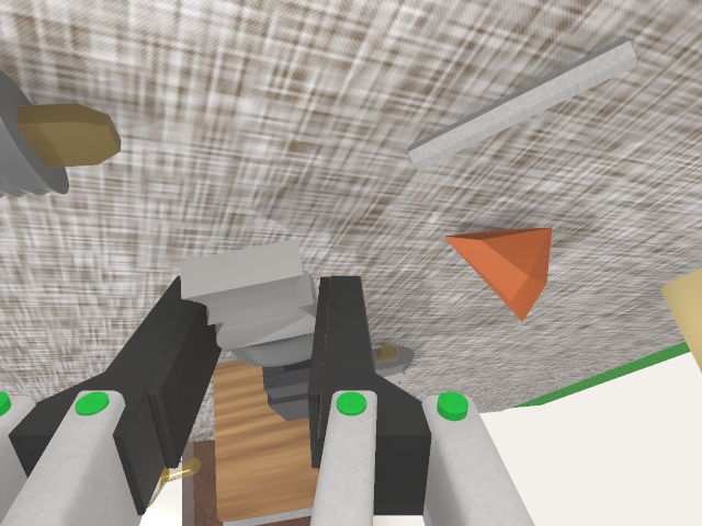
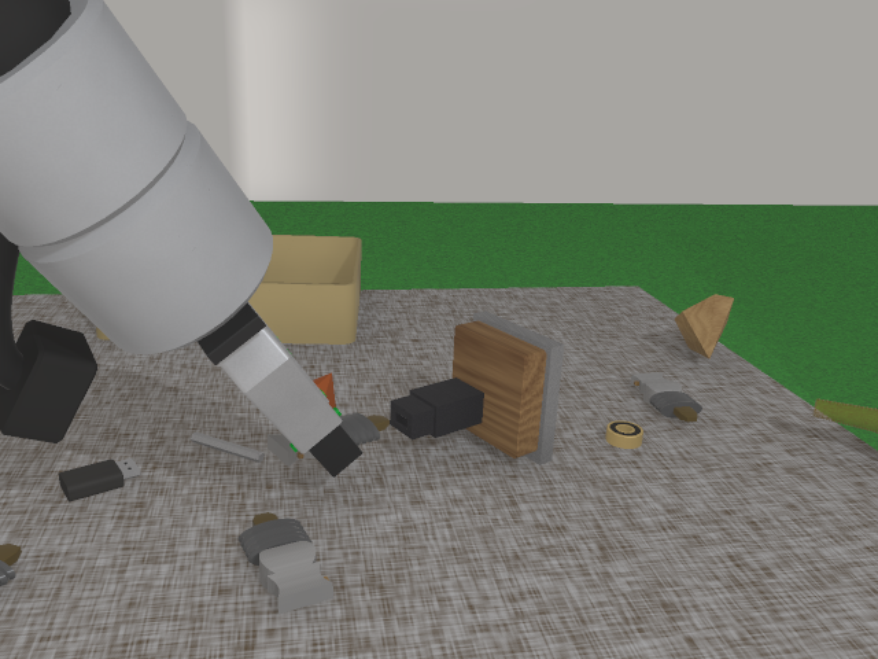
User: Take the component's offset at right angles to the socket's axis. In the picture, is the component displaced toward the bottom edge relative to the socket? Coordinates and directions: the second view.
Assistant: No

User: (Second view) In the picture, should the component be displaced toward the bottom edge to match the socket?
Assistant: Yes

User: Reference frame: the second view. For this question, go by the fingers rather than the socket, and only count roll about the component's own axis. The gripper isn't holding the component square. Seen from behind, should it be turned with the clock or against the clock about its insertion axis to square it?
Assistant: It should be turned with the clock.

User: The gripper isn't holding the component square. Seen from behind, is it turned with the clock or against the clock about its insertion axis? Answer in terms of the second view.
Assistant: It's turned against the clock.

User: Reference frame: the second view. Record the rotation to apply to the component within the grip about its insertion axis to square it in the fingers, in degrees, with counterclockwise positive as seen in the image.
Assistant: -10.8°

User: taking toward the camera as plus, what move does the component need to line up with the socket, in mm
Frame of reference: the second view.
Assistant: +1 mm

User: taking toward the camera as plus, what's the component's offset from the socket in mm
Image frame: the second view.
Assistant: -1 mm
